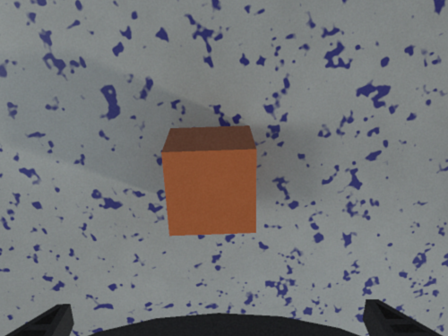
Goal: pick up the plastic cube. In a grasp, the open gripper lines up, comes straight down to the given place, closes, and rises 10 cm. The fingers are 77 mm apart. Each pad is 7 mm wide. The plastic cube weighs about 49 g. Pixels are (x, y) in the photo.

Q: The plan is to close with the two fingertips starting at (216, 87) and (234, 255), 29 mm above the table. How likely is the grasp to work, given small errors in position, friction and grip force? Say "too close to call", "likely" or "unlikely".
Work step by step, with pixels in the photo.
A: Way in: clear.
The fingers overlap it by 9 mm from their tips.
Width at the pads: 37 mm
Once gripped, the pads press on it head-on.
Weight: about 49 g
Center of mass: (211, 178), 7 mm horizontally from the middle of where it's gripped
The pads can hold that.
Answer: likely
